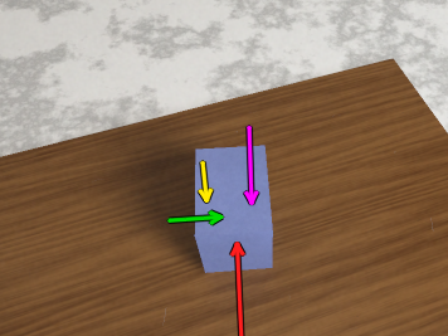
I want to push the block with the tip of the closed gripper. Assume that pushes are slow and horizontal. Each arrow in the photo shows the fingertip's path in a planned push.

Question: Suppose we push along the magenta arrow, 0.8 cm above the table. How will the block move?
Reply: It slides, and turns clockwise by about 15° (seen from above).
